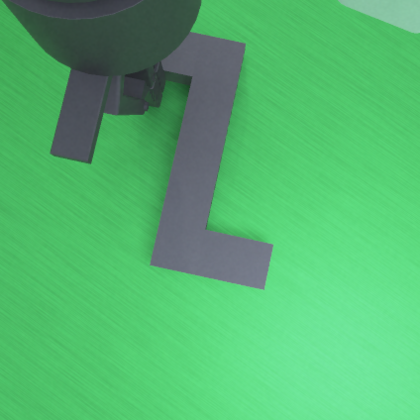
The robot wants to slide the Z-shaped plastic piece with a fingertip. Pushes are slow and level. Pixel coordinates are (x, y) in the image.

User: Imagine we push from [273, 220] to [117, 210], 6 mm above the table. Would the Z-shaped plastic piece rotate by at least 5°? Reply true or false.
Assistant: true
